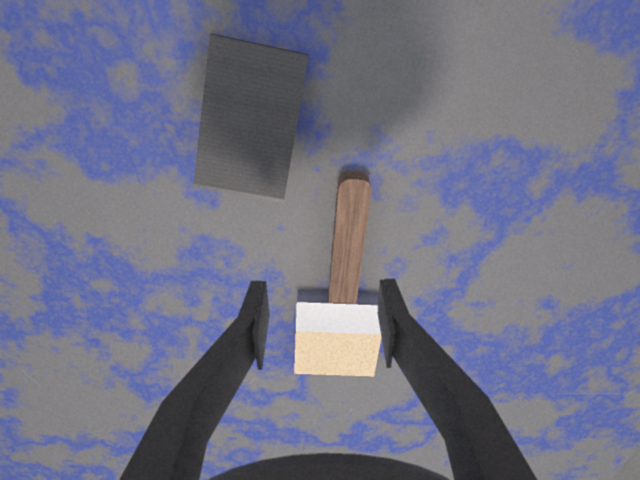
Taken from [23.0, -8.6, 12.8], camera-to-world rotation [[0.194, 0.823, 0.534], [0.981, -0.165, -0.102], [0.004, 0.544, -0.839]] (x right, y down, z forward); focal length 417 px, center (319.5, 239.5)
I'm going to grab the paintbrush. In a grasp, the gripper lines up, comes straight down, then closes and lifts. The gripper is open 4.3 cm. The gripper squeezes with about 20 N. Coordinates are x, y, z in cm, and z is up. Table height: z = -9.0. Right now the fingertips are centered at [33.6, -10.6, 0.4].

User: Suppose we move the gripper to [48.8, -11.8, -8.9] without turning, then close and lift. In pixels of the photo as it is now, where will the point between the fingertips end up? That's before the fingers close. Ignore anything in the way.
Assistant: [342, 368]

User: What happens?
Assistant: A finger hits the paintbrush on the way in.

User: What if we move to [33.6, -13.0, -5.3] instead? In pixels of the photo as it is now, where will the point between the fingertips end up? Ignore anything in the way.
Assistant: [274, 231]

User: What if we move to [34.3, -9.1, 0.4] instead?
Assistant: [362, 305]

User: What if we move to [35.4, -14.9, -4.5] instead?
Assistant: [246, 275]

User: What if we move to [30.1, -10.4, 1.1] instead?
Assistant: [307, 232]
